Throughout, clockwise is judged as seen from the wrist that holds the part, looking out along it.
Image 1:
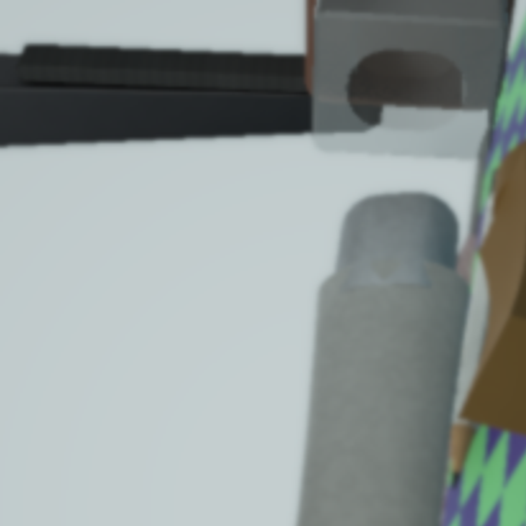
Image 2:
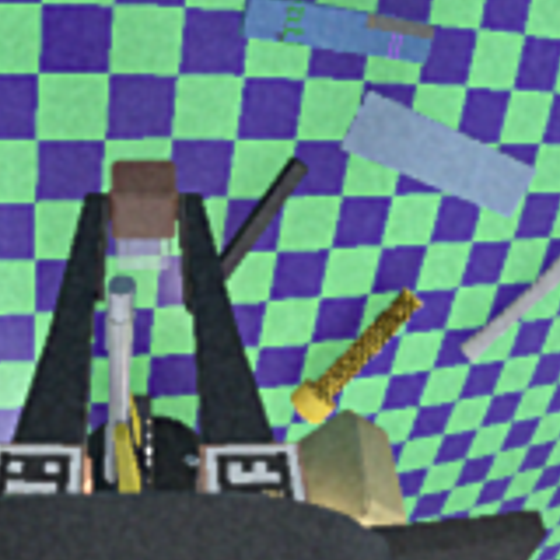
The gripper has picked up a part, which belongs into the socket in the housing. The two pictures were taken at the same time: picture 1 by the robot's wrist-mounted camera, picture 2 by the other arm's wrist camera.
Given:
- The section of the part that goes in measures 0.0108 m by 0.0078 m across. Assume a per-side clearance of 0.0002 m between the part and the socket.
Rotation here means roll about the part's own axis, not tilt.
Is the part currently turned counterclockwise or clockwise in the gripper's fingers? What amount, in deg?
12 degrees counterclockwise
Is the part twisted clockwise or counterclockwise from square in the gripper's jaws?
Counterclockwise
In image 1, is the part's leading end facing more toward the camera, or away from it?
Away
